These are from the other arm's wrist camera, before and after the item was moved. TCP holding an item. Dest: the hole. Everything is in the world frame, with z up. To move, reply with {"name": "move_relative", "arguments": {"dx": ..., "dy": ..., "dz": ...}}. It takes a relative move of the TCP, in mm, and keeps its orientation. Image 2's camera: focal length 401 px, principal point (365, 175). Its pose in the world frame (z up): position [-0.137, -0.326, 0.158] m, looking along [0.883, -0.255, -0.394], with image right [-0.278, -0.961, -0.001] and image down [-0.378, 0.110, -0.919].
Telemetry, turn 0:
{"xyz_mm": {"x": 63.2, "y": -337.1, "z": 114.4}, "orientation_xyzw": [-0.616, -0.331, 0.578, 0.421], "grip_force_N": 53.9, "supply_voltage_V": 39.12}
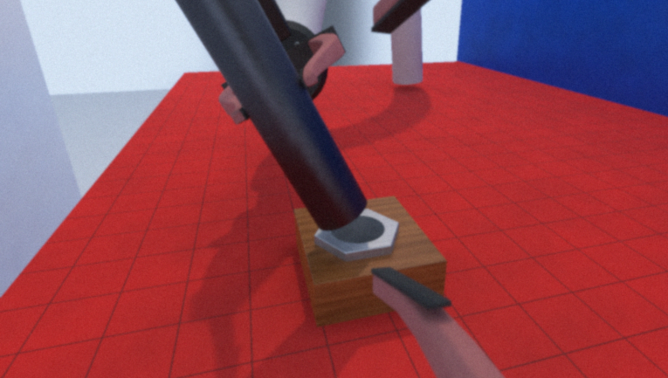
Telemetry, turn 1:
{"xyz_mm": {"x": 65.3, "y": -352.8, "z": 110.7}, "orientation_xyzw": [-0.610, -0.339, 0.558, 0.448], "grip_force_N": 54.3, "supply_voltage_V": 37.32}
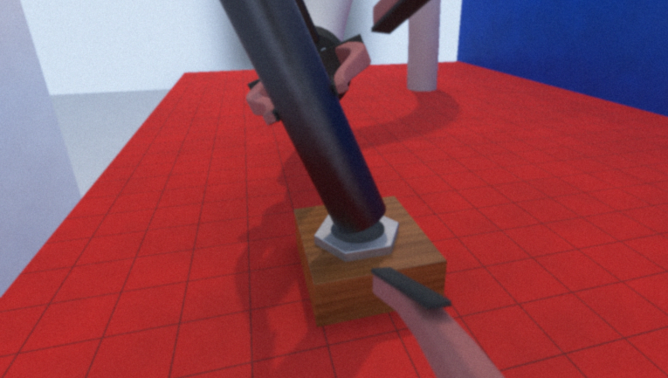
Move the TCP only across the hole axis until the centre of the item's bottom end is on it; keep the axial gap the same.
{"name": "move_relative", "arguments": {"dx": 1.4, "dy": 1.5, "dz": 0.0}}

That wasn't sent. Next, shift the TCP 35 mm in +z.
{"name": "move_relative", "arguments": {"dx": 0.0, "dy": 0.0, "dz": 35.0}}

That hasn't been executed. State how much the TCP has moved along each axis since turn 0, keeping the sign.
{"x": 2.1, "y": -15.7, "z": -3.7}
